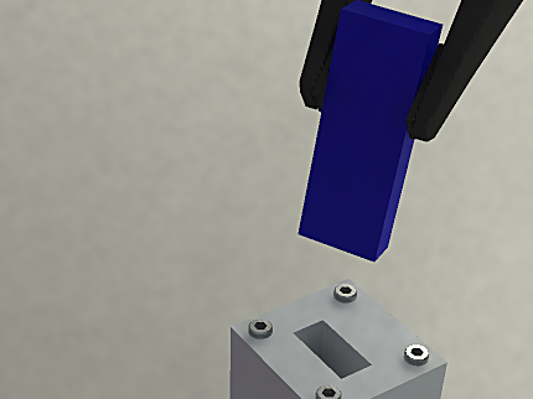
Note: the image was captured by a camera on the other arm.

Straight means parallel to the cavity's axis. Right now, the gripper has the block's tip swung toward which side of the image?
Left
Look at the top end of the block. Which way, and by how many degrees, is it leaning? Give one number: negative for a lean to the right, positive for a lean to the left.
-6°
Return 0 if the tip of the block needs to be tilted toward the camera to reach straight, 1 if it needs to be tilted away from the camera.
1
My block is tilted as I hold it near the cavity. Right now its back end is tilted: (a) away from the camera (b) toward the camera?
a
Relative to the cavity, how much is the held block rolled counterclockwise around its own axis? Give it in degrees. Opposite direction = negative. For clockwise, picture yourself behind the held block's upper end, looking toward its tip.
29
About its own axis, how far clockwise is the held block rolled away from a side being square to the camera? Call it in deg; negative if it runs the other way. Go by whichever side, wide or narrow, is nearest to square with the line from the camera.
17
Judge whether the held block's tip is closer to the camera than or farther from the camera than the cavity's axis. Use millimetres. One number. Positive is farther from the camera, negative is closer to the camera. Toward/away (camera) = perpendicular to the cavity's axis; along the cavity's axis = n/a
4.0
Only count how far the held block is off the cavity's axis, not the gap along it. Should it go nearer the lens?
Yes
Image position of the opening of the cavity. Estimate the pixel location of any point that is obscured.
(331, 348)
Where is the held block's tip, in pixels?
(342, 241)
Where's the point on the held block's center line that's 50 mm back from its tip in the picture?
(388, 35)
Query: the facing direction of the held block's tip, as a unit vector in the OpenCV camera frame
[-0.13, 0.81, 0.57]
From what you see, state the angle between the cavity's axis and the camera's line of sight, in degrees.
49 deg
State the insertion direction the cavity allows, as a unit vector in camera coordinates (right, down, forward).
[-0.01, 0.75, 0.66]
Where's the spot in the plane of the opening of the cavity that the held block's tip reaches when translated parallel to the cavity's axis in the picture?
(333, 338)
